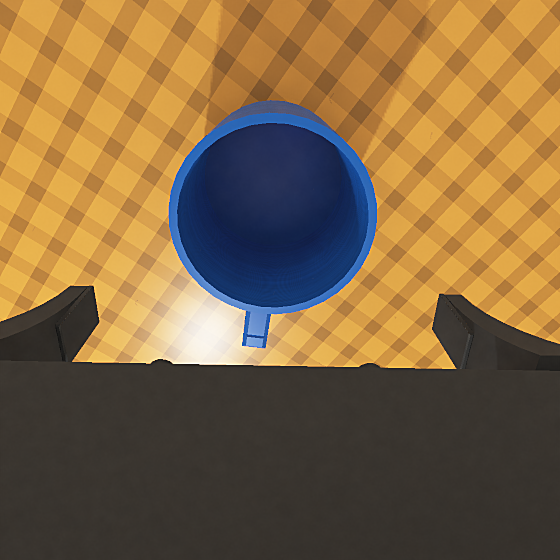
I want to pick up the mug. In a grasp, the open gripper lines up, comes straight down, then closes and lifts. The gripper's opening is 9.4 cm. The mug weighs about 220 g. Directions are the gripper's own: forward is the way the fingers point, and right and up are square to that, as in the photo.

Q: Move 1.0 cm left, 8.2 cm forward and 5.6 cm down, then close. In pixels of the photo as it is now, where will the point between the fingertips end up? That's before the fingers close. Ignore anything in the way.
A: (247, 326)

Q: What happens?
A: It's held firmly, and lifts cleanly.
